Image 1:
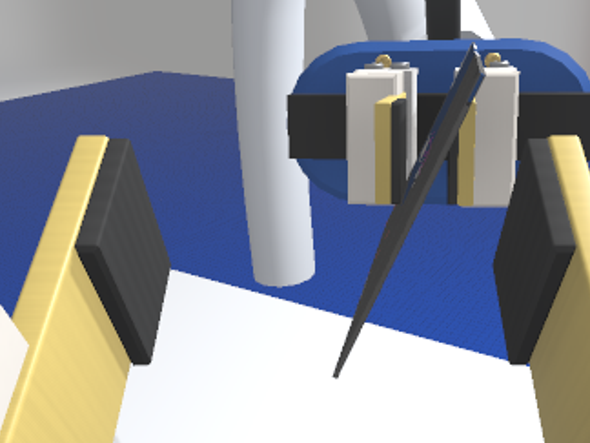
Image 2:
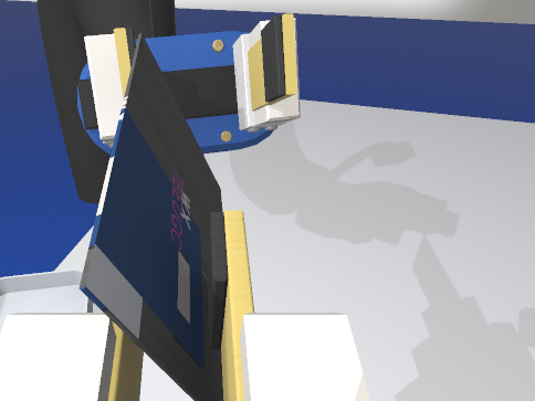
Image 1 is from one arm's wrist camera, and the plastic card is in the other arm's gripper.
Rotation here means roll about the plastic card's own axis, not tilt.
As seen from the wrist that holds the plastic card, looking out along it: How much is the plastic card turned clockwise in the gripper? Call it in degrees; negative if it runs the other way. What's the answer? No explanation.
-25

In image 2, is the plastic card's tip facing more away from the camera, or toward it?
Away
